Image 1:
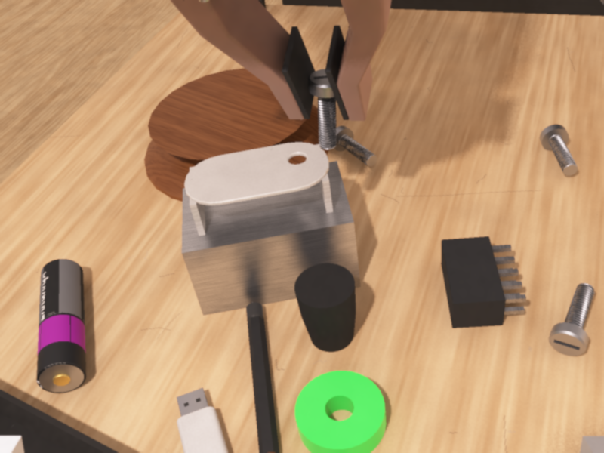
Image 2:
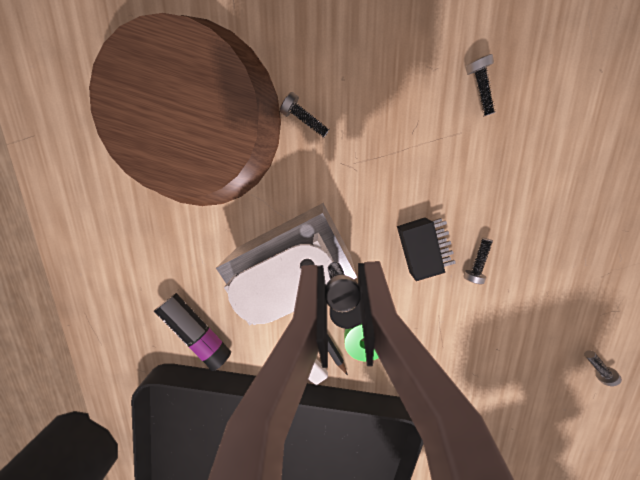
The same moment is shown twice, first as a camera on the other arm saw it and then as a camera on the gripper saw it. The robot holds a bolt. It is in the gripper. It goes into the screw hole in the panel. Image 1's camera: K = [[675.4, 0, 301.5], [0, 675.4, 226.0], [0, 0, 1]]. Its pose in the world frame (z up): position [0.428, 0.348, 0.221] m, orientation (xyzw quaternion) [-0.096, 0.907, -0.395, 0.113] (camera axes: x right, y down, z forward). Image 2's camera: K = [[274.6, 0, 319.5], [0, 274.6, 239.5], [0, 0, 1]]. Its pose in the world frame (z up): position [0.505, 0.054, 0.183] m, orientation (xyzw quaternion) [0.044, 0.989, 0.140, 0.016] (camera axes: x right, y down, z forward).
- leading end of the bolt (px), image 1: [327, 145]
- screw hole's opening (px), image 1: [297, 158]
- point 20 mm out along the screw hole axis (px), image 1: [291, 121]
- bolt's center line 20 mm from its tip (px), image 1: [327, 106]
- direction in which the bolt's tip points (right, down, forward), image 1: [0.04, 0.75, 0.66]
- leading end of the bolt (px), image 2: [334, 268]
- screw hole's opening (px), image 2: [307, 266]
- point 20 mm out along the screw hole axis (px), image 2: [304, 280]
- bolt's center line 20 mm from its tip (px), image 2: [339, 283]
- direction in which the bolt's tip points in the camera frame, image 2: [-0.06, -0.24, 0.97]
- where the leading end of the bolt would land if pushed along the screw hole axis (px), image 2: [334, 263]
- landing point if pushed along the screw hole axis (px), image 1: [329, 159]

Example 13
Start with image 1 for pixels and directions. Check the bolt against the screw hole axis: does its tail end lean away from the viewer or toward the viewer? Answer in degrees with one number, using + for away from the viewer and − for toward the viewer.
0

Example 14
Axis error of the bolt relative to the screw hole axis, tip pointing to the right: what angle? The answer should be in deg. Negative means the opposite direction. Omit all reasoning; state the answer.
-5

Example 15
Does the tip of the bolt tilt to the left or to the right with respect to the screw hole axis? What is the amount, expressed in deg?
5° left

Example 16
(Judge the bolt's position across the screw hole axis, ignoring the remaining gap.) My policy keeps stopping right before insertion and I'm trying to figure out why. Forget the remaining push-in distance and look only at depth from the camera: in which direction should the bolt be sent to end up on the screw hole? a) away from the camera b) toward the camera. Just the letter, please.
a

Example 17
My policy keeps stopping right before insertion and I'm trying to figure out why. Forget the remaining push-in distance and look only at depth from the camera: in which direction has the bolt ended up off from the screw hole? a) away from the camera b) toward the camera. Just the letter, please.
b
